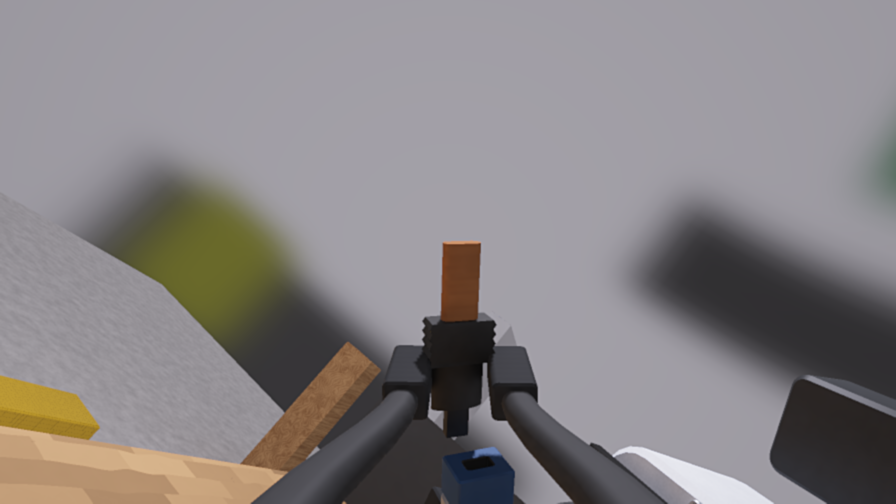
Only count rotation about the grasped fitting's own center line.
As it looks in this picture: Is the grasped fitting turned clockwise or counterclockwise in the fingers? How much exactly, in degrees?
20° counterclockwise
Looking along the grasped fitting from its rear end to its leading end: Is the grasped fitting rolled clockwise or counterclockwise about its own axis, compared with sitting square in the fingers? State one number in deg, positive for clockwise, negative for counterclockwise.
-20
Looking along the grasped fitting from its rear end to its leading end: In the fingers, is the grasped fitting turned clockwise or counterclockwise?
Counterclockwise
